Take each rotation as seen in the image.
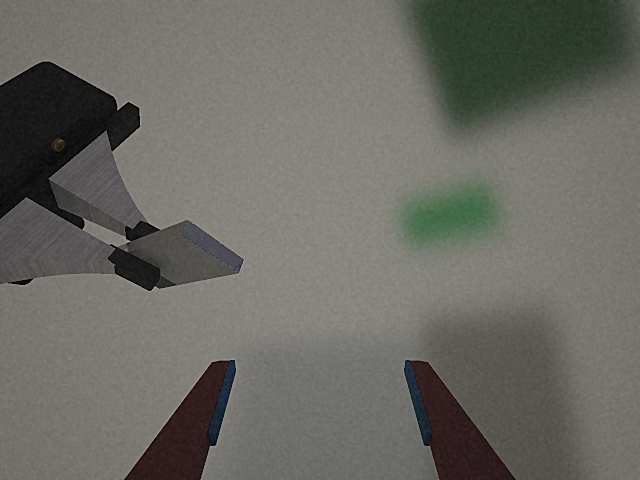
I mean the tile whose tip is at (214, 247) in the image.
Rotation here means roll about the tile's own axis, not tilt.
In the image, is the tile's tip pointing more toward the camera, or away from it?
Toward

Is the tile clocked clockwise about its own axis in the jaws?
No

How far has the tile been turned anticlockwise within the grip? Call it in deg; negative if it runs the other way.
9
